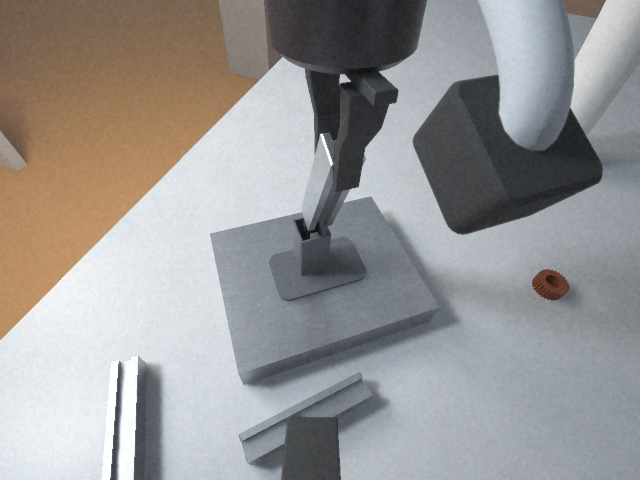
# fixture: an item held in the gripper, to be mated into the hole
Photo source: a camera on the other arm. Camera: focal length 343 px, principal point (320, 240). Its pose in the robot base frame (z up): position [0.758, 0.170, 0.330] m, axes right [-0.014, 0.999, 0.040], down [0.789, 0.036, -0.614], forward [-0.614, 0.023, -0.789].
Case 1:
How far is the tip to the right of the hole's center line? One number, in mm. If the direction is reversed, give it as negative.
4
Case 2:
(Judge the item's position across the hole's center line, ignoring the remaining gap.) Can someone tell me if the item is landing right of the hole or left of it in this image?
It's landing right of it.
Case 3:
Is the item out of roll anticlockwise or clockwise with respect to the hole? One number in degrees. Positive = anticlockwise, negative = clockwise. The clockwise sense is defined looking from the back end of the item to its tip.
-0.7
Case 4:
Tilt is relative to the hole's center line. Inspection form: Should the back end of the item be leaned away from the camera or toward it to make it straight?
The back end should be leaned 19.1° away from the camera.
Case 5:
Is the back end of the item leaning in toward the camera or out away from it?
toward
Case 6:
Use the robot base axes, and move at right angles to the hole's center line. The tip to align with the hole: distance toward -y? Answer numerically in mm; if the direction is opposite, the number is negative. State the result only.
4
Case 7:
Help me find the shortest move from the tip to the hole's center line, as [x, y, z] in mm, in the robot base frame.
[3.3, -3.7, 0.0]
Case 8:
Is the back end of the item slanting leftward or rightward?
It slants rightward.
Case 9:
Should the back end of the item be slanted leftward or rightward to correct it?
It should be slanted leftward.
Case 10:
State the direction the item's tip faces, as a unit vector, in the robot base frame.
[-0.33, -0.12, -0.94]
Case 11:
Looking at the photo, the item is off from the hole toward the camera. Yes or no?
No
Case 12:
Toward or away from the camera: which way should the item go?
Toward the camera
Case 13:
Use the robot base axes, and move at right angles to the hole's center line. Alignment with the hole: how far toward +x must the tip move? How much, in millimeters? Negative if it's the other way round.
3
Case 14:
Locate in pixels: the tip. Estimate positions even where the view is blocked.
(316, 217)
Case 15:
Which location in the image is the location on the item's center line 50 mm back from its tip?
(325, 192)
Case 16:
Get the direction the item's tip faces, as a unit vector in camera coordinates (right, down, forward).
[-0.15, 0.31, 0.94]
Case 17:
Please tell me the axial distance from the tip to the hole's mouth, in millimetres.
10 mm
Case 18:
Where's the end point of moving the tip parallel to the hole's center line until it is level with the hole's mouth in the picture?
(315, 224)
